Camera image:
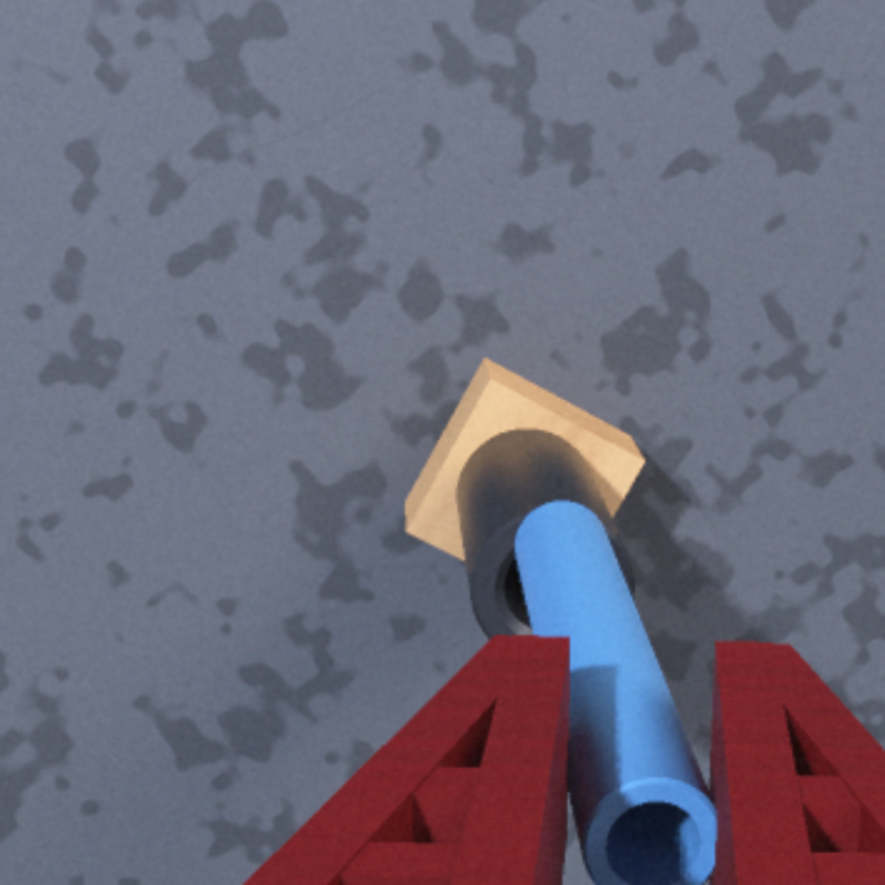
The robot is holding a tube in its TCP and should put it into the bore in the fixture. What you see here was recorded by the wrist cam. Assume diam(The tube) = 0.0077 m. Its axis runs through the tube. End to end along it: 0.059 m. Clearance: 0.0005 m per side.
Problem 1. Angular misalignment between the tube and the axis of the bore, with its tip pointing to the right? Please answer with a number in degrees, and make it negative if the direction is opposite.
0

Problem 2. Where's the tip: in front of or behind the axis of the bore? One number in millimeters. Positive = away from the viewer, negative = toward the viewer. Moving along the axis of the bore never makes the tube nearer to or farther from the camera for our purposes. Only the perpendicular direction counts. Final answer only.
-6
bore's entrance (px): (553, 589)
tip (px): (561, 545)
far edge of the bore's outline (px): (566, 633)
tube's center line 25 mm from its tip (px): (590, 642)
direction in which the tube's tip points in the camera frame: [-0.18, -0.30, 0.94]

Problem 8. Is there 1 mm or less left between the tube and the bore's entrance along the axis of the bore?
no
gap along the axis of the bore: 9 mm
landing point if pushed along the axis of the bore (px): (552, 518)
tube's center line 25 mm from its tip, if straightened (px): (592, 641)
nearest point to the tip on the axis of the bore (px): (562, 620)
